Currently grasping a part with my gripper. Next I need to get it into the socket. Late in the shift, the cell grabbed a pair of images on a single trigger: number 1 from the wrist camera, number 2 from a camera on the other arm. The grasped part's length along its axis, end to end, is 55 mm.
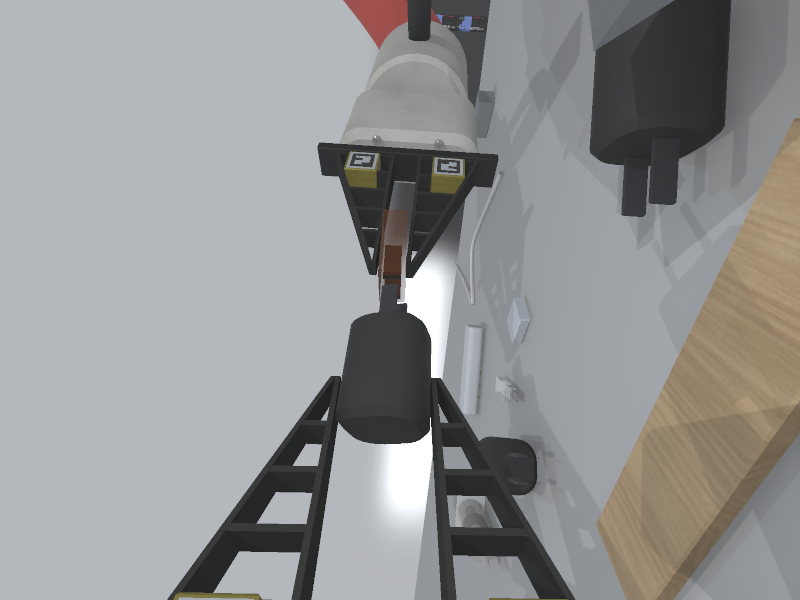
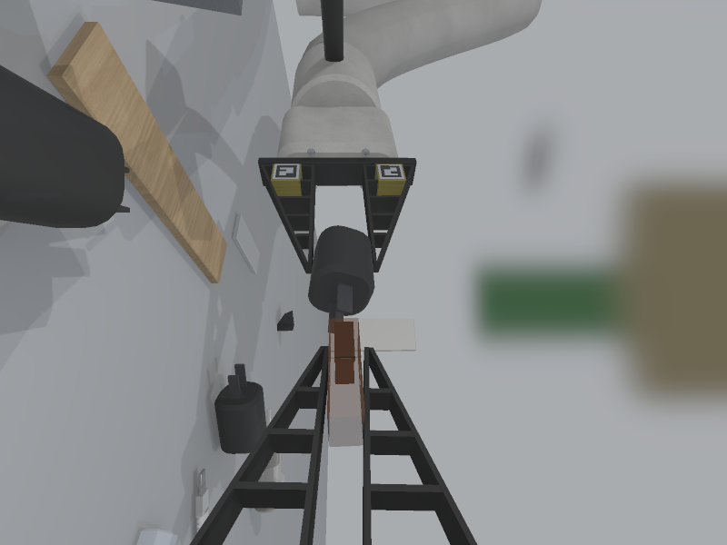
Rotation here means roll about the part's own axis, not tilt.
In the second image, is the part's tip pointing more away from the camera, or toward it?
Toward
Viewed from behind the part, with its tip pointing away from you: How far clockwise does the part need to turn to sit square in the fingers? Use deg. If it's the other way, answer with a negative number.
18
